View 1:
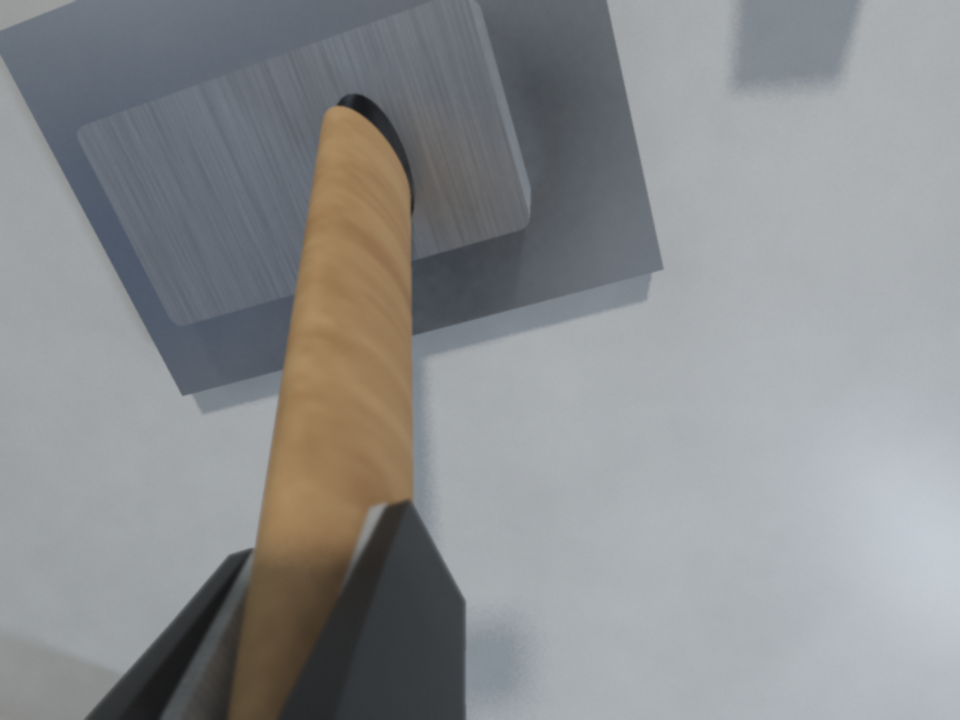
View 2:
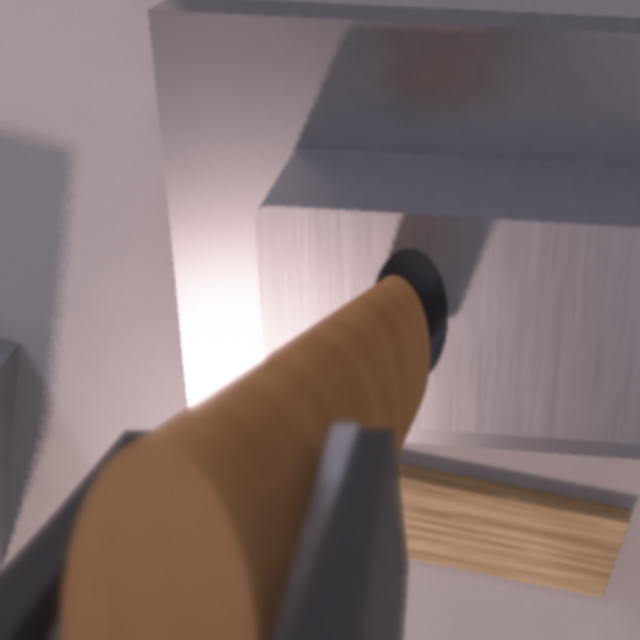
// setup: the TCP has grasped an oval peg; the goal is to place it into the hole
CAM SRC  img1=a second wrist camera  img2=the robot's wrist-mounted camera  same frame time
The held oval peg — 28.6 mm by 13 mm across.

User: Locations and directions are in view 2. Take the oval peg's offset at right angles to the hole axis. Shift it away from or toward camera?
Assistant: Toward
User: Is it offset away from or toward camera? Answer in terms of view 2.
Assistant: Away
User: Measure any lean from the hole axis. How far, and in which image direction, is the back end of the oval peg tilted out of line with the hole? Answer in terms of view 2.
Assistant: 5° to the left
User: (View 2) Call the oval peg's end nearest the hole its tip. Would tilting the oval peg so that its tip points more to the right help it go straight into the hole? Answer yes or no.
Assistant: no
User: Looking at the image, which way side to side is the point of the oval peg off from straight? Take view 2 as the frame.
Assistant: Right
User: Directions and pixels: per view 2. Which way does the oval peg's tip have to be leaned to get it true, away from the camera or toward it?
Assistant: Toward
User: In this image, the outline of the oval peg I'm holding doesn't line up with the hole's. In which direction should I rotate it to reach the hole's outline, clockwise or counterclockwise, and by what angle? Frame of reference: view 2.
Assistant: Clockwise, 6°.
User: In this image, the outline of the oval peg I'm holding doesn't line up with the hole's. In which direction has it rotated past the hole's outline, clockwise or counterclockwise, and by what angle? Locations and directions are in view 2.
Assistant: Counterclockwise, 6°.
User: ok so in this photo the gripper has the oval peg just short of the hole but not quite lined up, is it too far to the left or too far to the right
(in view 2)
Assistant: too far to the left
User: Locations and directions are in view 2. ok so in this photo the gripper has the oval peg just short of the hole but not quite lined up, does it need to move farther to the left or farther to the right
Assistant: farther to the right
